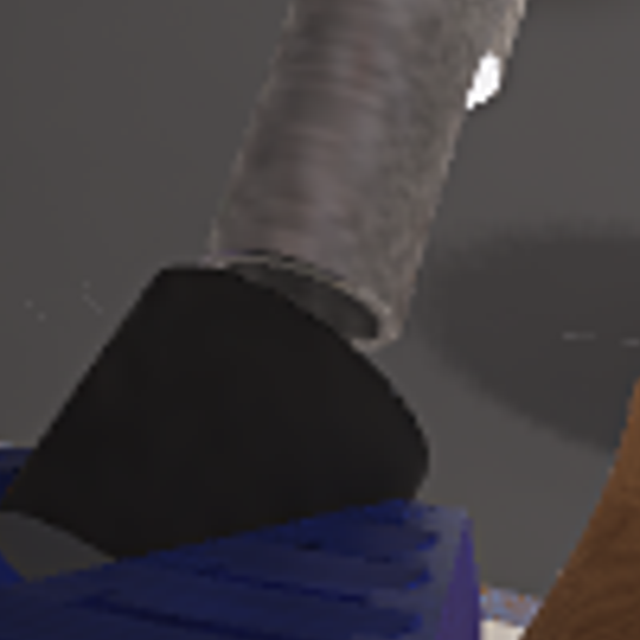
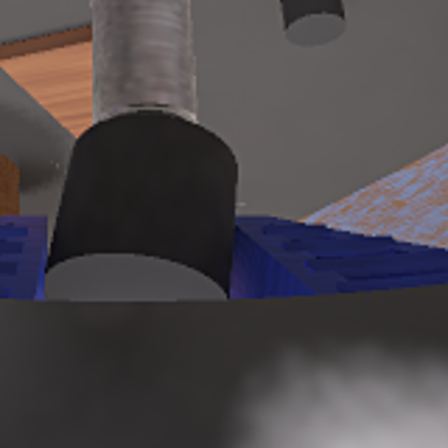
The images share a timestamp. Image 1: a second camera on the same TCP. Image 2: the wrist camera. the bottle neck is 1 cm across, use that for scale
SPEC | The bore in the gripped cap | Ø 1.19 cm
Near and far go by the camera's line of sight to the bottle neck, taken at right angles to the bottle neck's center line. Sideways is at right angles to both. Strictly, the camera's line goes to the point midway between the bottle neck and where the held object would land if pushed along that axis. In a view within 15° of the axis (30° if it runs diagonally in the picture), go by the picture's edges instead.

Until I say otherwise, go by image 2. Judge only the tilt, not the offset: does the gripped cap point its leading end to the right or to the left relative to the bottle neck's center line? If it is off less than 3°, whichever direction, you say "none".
Right
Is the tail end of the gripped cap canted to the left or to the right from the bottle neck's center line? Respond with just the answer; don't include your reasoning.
Left
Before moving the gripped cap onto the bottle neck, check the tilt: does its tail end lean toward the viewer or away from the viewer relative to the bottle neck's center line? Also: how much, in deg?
Toward, 15°
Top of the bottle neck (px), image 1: (299, 304)
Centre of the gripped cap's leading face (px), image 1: (288, 378)
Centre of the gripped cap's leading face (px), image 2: (154, 165)
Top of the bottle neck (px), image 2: (145, 128)
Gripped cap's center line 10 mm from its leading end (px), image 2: (140, 259)
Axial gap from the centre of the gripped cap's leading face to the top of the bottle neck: 3.7 mm
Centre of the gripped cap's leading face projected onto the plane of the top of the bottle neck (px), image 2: (153, 128)
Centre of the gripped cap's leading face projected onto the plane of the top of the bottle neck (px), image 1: (310, 304)
